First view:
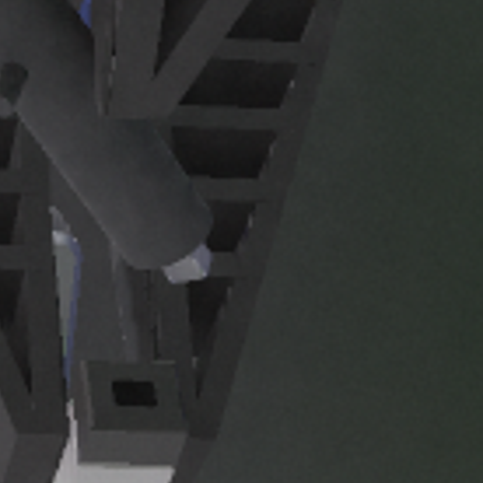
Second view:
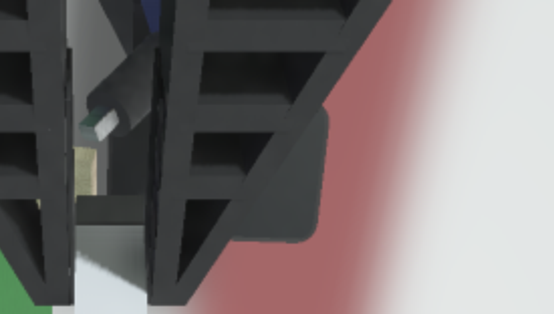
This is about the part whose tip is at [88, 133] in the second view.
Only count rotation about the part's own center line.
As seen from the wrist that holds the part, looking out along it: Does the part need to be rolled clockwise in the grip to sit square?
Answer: no
